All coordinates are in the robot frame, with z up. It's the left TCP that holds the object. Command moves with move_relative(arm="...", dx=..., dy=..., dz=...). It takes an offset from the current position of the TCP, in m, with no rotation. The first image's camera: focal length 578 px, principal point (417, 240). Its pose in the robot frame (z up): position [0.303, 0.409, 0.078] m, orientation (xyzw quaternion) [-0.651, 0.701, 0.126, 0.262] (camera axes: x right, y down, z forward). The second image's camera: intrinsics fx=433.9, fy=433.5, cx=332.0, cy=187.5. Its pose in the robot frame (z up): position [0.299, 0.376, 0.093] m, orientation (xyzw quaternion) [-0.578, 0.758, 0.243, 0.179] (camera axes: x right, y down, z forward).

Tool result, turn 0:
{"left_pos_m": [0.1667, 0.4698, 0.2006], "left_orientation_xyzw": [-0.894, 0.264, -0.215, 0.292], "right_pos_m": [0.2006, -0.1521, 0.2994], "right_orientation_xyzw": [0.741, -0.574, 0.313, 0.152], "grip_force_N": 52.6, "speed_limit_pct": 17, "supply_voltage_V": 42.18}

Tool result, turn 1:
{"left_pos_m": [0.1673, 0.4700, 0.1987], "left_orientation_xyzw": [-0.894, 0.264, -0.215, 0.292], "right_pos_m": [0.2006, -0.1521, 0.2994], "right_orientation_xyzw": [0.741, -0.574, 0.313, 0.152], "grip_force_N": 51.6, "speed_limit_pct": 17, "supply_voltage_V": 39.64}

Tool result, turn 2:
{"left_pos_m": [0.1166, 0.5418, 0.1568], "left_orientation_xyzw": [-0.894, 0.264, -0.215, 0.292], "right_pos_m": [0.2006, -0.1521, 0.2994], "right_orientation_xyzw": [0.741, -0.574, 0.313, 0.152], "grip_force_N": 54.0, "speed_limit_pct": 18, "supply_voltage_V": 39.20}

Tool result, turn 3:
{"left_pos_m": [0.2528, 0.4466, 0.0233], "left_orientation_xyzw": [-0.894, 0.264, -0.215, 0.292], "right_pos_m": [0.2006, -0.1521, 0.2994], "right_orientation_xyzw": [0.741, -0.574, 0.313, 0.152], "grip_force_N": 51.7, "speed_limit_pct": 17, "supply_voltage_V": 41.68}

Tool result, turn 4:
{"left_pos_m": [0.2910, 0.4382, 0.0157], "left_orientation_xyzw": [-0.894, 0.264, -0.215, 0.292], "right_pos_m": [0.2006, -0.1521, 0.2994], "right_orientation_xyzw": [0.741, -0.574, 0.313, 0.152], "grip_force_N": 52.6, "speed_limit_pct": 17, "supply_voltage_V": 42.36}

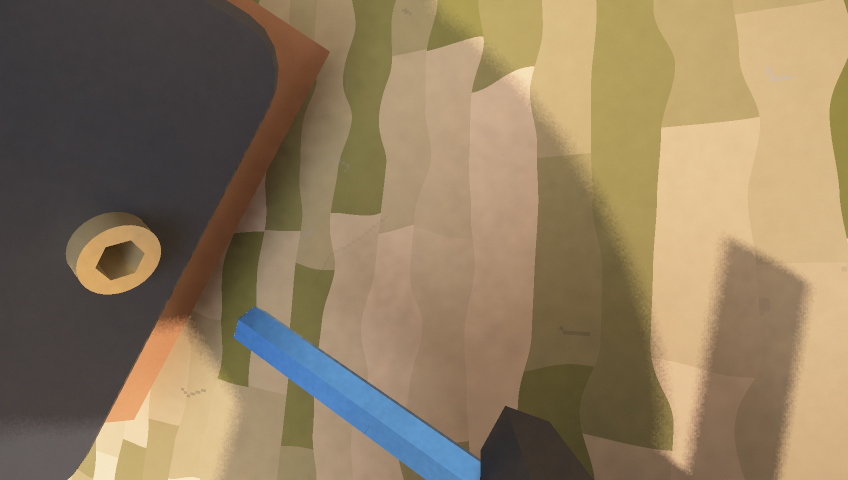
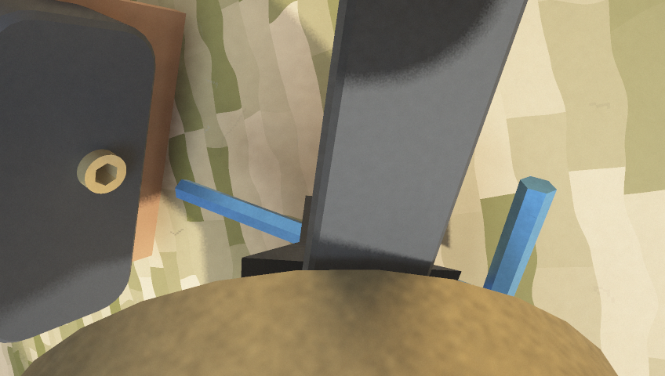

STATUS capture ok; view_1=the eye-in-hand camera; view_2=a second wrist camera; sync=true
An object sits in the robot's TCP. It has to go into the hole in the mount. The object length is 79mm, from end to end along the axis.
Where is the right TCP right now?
[0.2006, -0.1521, 0.2994]
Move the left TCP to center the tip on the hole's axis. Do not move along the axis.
move_relative(arm="left", dx=-0.0005, dy=0.0004, dz=0.0114)
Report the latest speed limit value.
17%
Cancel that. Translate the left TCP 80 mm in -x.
move_relative(arm="left", dx=-0.0800, dy=0.0000, dz=0.0000)
